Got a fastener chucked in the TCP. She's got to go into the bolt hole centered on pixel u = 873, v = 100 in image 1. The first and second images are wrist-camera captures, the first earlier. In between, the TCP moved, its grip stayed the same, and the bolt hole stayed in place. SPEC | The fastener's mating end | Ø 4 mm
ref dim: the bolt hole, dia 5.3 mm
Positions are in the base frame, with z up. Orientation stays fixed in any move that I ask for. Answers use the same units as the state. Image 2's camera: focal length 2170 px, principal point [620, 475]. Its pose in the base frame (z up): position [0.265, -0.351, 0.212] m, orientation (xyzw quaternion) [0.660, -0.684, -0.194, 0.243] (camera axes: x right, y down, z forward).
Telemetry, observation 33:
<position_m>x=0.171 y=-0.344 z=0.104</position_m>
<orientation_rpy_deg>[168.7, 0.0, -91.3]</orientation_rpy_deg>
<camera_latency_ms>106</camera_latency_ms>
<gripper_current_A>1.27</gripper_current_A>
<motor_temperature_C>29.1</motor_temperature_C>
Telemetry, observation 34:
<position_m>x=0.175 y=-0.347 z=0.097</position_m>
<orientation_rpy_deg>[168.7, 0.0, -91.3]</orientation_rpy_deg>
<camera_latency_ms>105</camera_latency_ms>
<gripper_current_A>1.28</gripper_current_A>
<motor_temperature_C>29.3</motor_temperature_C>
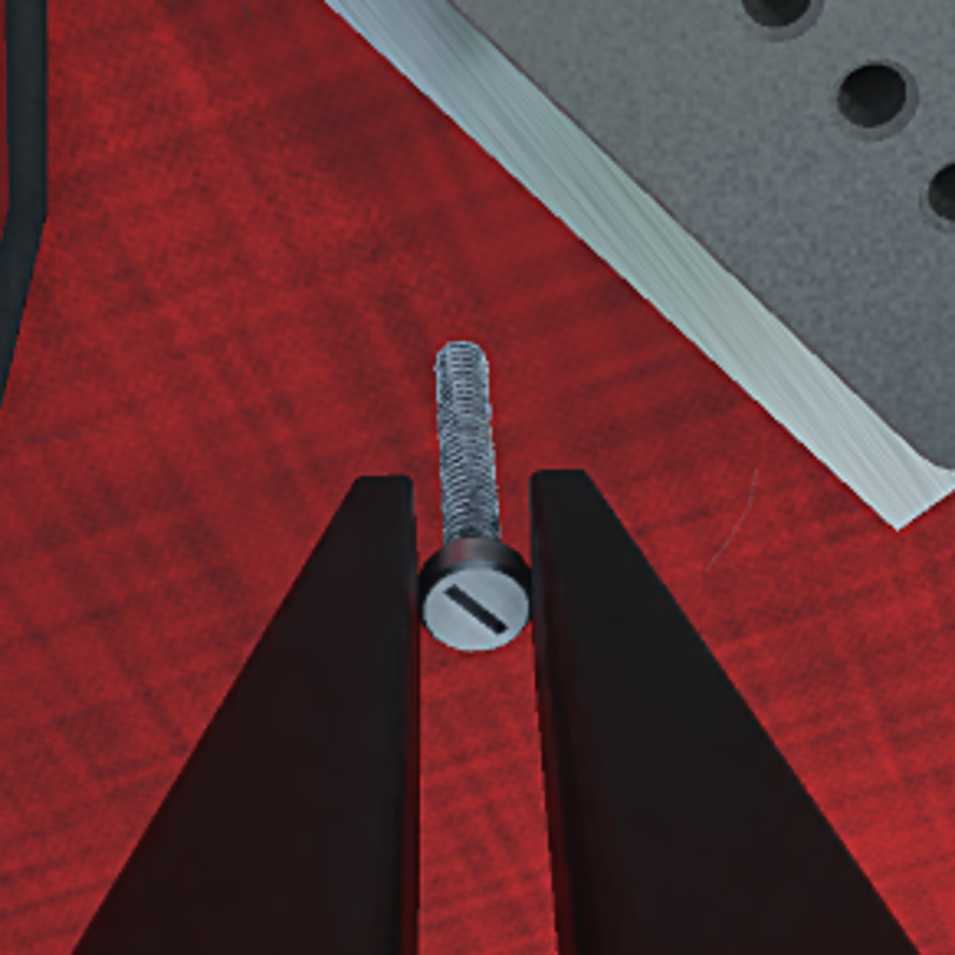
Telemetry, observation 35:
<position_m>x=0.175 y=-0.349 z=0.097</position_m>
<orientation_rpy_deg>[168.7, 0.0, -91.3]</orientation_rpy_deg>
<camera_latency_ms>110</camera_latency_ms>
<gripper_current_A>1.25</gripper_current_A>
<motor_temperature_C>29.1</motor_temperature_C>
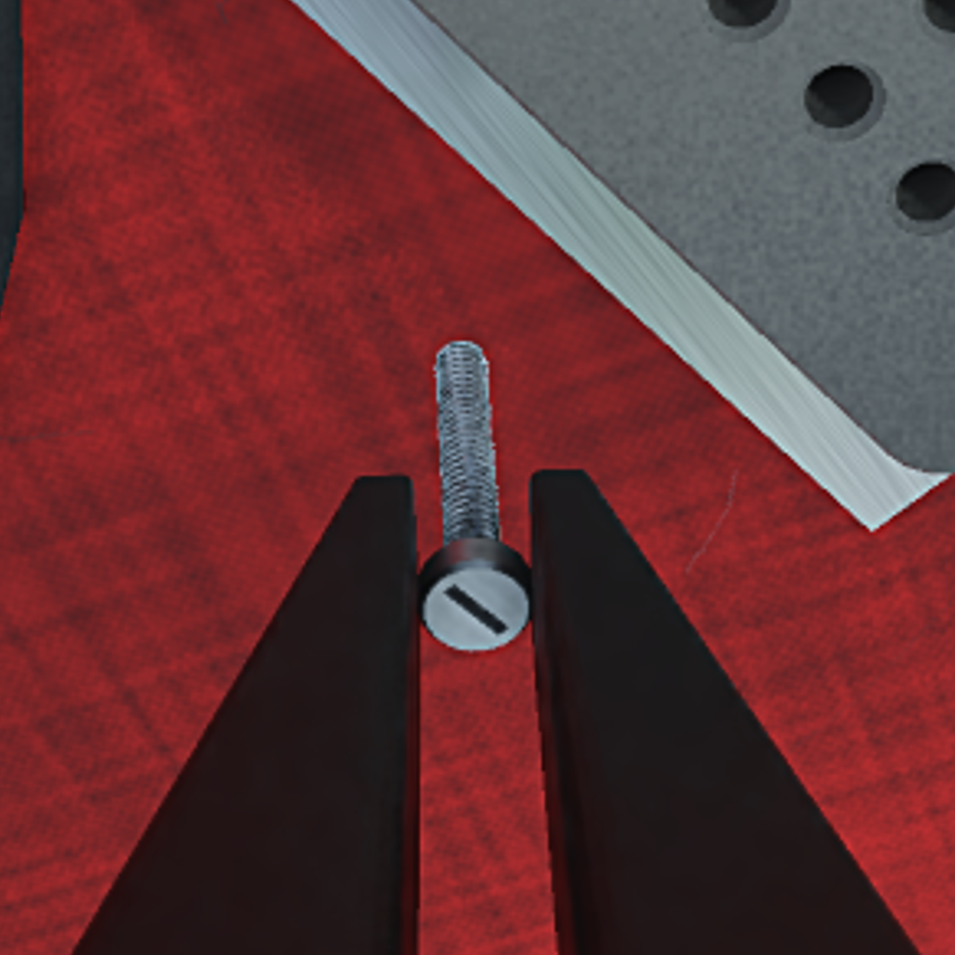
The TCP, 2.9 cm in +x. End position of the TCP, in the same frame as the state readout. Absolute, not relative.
x=0.204 y=-0.349 z=0.097
